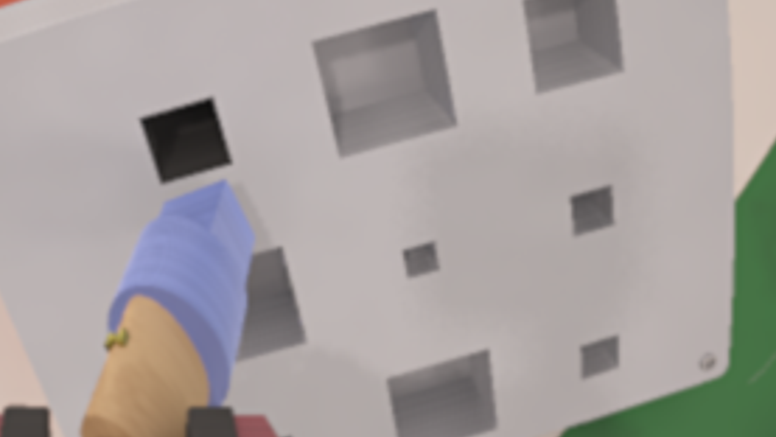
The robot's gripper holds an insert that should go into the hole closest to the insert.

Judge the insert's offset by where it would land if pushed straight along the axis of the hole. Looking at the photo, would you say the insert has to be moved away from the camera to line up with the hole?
No

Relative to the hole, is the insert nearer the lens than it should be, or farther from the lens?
Farther

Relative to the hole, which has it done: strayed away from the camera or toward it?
away

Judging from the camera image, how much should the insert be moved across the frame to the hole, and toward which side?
1.2 mm toward the left

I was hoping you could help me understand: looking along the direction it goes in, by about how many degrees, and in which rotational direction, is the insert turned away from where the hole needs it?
11° counterclockwise

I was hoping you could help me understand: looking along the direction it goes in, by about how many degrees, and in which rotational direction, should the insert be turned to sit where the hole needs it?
11° clockwise

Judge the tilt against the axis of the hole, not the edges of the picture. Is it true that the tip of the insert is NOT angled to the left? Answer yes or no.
yes
